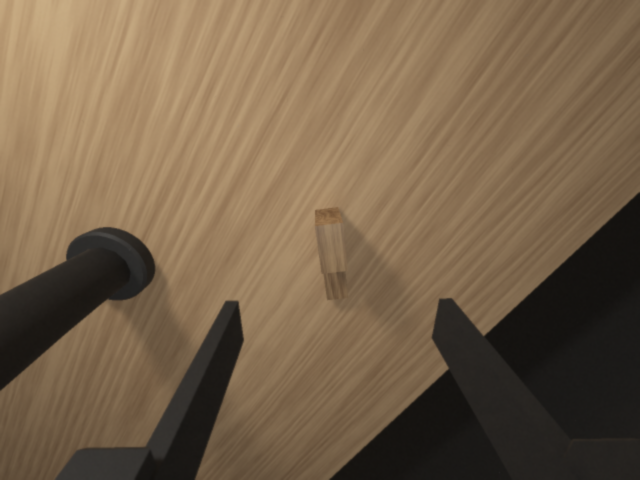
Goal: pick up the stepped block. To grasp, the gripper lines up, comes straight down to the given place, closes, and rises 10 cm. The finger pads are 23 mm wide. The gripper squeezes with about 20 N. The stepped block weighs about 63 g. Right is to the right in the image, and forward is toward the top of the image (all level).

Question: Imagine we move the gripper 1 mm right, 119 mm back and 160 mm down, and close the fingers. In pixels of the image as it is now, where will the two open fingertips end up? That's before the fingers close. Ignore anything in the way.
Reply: (288, 314) and (364, 313)

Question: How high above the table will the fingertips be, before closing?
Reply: 32 mm

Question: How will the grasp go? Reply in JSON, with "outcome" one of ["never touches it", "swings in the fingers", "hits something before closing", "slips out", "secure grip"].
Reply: {"outcome": "never touches it"}

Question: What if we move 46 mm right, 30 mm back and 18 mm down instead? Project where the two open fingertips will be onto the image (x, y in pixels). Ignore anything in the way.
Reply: (335, 342) and (492, 340)

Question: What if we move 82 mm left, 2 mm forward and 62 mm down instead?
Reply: (144, 260) and (279, 259)

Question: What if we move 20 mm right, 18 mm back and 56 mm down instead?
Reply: (294, 288) and (425, 287)

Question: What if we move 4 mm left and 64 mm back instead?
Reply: (247, 414) and (410, 411)

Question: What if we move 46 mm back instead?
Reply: (250, 391) and (421, 388)

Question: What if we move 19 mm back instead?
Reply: (245, 351) and (429, 349)

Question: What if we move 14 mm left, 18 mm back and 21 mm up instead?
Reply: (200, 388) and (417, 385)
